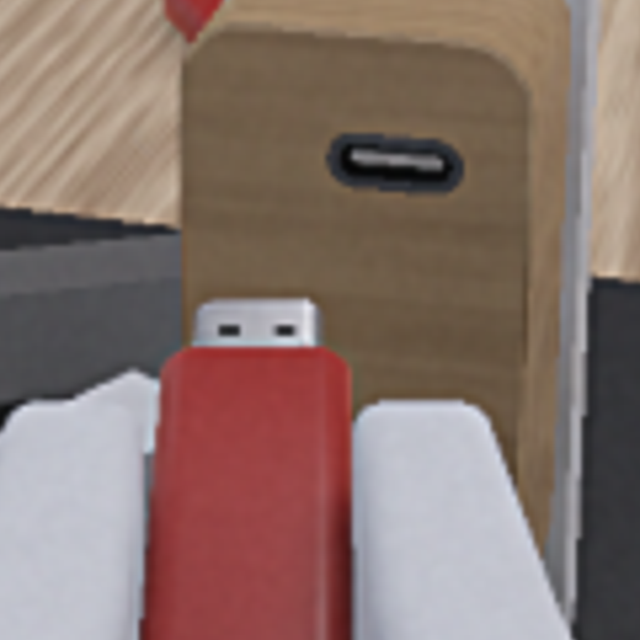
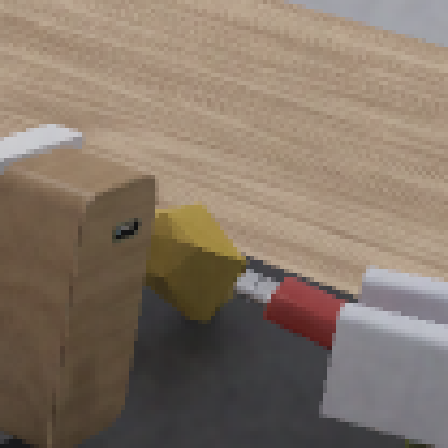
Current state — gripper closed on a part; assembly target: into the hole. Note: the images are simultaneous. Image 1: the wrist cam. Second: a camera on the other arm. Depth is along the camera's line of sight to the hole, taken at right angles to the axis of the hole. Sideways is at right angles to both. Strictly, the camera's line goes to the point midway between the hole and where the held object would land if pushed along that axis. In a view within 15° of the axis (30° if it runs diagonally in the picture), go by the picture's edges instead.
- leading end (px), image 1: (258, 315)
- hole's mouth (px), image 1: (394, 163)
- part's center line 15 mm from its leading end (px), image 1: (253, 461)
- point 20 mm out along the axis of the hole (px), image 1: (337, 275)
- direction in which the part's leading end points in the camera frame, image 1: [0.02, -0.52, 0.85]
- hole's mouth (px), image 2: (126, 230)
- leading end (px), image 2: (240, 280)
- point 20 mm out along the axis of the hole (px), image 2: (218, 262)
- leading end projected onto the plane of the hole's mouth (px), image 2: (115, 235)
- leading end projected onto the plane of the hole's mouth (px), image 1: (344, 161)

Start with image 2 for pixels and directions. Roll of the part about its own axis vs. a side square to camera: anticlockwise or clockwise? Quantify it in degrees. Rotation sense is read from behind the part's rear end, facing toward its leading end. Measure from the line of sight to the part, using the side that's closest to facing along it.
Can't tell exactly from this view: probably between 11° clockwise and 33° anticlockwise. A closer look or another angle would help.

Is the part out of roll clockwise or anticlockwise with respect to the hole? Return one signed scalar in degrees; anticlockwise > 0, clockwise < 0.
0

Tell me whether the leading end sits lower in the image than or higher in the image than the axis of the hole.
lower

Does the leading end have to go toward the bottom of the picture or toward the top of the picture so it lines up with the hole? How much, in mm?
1.6 mm up

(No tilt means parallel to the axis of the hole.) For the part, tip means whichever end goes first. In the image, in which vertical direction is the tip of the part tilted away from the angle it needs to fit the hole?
Up

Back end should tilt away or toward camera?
toward

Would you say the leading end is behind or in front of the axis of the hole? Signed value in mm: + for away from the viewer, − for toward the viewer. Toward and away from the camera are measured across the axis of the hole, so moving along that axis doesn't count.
-3.4

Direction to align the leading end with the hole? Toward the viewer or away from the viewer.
away

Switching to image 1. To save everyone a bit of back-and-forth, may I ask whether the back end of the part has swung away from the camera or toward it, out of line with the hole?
Away
